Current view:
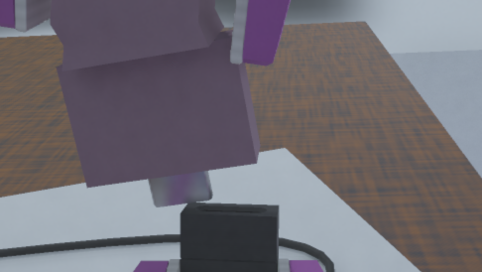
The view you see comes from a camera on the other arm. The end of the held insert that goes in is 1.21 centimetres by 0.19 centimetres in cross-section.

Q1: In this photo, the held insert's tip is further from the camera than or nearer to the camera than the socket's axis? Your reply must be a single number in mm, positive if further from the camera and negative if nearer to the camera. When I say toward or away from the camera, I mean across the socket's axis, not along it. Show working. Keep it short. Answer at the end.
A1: Tip at (183, 202), socket at (230, 209)
Gap along the axis ≈ 1.2 mm
Pushed straight in, it lands at (183, 208)
Its miss has a component of 1.6 px further from the camera
Scale that way ≈ 1.38 px/mm
Offset = 1.6 / 1.38 = 1.2 mm
Answer: +1.2
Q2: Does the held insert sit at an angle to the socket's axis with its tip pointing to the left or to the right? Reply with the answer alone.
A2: Right
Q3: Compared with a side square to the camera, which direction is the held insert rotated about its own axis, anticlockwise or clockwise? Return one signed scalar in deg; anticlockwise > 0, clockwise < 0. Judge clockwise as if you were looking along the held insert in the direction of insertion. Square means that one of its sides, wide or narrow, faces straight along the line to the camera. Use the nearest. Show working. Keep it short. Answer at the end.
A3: Across its tip, its midline runs from (156, 205) to (211, 198)
Square to the camera, that would run from (155, 209) to (211, 195)
So it's rolled about 15° clockwise
Answer: -15
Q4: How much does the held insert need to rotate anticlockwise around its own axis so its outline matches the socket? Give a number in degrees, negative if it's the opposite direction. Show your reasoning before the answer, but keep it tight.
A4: Across its tip, its midline runs from (156, 205) to (211, 198)
Matched to the socket, that would run from (156, 205) to (211, 198)
So it's rolled about 0°
Answer: 0
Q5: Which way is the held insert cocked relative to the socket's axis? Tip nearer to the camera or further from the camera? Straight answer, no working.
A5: Further
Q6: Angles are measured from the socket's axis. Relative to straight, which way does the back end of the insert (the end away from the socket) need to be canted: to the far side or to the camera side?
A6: Far side
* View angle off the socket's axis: 75°
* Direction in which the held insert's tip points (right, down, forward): [0.18, 0.96, 0.22]
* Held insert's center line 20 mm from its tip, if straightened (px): (183, 100)
